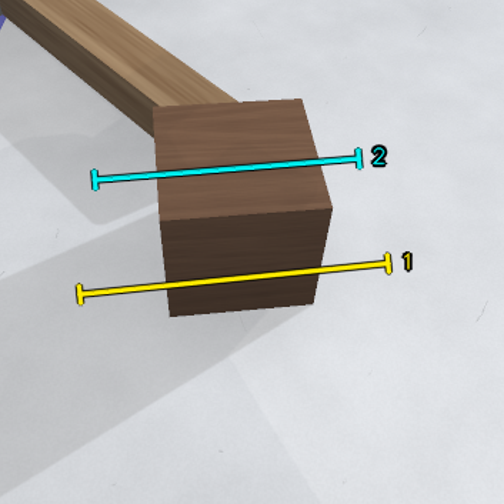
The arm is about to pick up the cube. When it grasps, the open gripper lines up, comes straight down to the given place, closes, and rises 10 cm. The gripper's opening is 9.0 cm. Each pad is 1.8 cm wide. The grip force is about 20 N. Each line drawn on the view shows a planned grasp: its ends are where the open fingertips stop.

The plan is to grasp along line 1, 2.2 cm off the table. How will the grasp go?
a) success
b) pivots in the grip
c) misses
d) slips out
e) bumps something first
a
